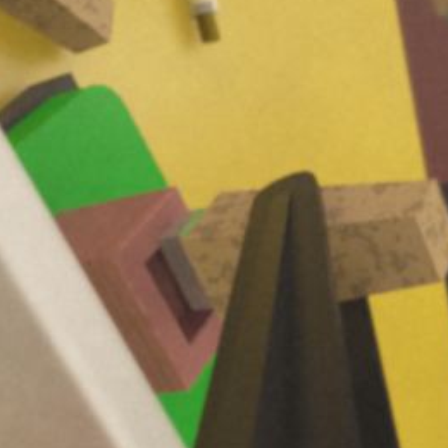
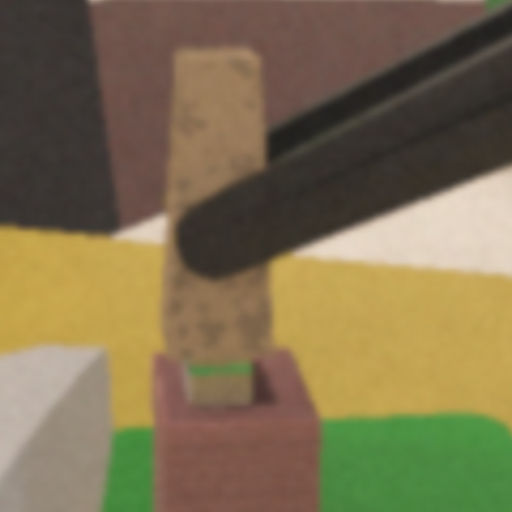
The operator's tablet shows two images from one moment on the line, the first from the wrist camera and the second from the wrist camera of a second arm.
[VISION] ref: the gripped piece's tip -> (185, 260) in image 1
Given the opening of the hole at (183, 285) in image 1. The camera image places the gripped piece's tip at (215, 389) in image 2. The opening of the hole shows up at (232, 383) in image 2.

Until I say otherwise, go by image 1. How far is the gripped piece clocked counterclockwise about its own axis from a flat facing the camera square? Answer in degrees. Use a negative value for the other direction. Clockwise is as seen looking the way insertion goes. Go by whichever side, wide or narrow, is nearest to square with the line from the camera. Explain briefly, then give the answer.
Across its tip, its midline runs from (168, 227) to (201, 293)
Square to the camera, that would run from (181, 220) to (189, 301)
So it's rolled about 31° counterclockwise
=> 31

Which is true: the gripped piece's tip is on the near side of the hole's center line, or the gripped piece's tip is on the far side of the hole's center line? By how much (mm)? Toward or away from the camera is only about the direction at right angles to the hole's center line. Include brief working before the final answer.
Image 1: tip at (185, 260), hole at (183, 285)
Image 2: tip at (215, 389), hole at (232, 383)
Let g be the gap along the axis, d the offset away from image 1's camera, and s the offset downward in image 1
s ≈ -4.1 mm
In image 1 it looks 0.9 mm out along the axis: 0.77 g + 0.63 d + 0.01 s = 0.9
In image 2 it looks -2.5 mm across the axis (right is positive): -0.92 d + 0.39 s = -2.5
Solving: g = 0.4 mm, d = 1.0 mm
=> 1.0 mm to the far side

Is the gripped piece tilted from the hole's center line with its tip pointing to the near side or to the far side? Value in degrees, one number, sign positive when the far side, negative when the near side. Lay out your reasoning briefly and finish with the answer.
Tip at (185, 260)
30 mm back along its center line: (337, 242)
If it were straight, that would be at (334, 235)
The difference has a component of 1.8 px to the far side
At about 3.32 px/mm, that's 1.8 / 3.32 = 0.5 mm
Its back end leans asin(0.5 / 30) = 1° that way, so its tip points to the near side
=> -1

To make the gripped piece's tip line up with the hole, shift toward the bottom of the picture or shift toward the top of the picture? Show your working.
Tip at (185, 260), hole at (183, 285)
Gap along the axis ≈ 0.5 mm
Pushed straight in, it lands at (183, 261)
Its miss has a component of 24.5 px toward the top of the picture
Scale that way ≈ 5.95 px/mm
Offset = 24.5 / 5.95 = 4.1 mm
=> Down

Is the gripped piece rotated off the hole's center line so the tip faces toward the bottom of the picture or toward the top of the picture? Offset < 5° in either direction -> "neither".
neither

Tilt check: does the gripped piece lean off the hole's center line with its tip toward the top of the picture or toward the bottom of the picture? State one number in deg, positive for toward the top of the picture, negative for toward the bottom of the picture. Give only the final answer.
2

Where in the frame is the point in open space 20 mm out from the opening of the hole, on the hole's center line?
(280, 270)

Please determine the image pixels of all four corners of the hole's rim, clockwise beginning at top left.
(176, 228), (218, 306), (190, 344), (146, 264)

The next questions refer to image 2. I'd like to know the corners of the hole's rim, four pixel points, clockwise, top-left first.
(190, 363), (261, 360), (277, 404), (201, 407)

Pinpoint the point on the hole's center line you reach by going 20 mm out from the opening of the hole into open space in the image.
(234, 249)

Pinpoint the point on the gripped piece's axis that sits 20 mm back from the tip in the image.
(215, 251)

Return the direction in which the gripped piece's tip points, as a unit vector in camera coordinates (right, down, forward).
[-0.03, 0.97, 0.22]

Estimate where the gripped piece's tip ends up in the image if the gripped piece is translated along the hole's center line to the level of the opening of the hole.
(215, 392)
